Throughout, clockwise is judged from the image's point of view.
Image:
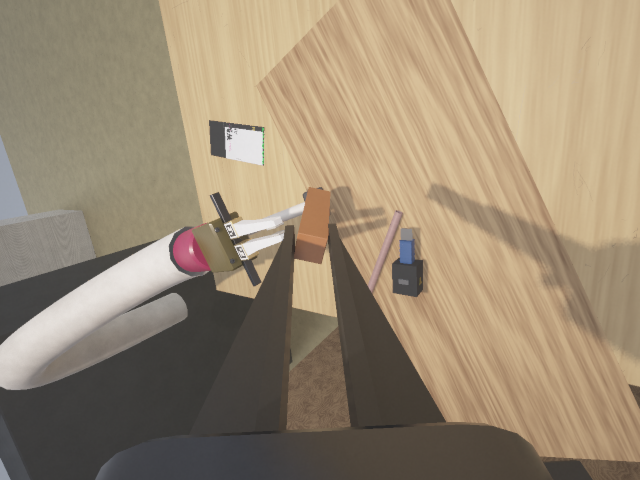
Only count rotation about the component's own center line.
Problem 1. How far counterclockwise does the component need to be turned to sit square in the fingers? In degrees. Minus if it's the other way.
+14
